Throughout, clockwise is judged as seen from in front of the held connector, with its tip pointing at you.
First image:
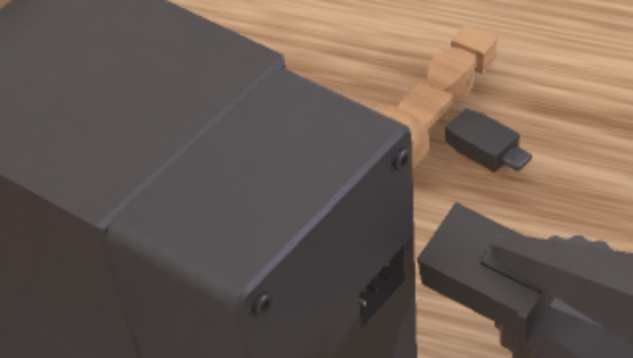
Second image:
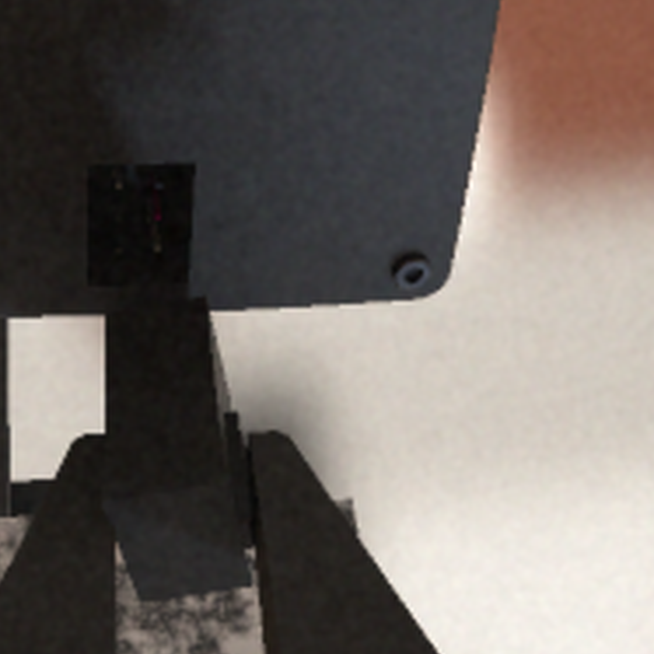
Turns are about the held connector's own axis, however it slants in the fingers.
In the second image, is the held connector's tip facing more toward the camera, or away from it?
away
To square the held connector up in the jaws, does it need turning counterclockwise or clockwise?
counterclockwise
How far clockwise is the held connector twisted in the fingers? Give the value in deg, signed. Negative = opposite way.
+13
